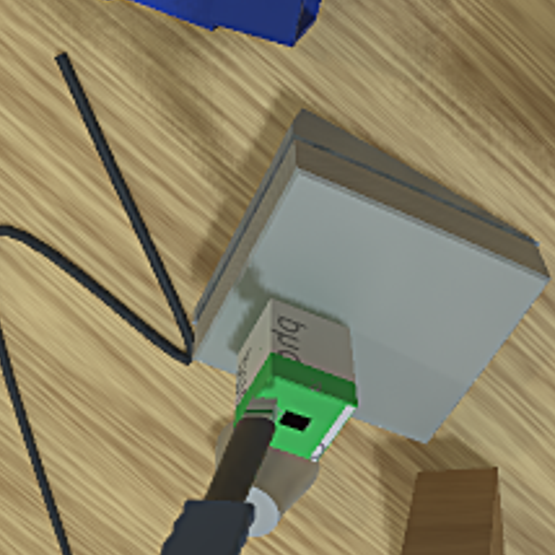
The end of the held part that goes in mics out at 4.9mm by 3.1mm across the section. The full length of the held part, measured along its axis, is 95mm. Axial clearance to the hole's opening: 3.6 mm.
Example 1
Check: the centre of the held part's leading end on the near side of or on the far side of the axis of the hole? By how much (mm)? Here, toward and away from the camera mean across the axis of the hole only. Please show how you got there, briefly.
Tip at [267, 400], hole at [295, 421]
Gap along the axis ≈ 3.6 mm
Pushed straight in, it lands at [267, 388]
Its miss has a component of 33.2 px to the near side
Scale that way ≈ 3.89 px/mm
Offset = 33.2 / 3.89 = 8.5 mm
So: 8.5 mm to the near side

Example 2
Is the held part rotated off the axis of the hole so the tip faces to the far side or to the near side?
Far side

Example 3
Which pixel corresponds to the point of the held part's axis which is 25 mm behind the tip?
[242, 458]

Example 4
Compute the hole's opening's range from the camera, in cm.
18.6 cm

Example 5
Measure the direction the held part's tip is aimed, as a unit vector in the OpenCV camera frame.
[0.28, -0.24, 0.93]

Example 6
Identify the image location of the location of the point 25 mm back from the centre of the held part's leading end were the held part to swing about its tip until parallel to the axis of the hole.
[265, 499]

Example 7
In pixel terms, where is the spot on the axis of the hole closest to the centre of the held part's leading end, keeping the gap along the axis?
[295, 433]

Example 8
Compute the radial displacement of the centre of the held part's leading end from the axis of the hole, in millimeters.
10.0
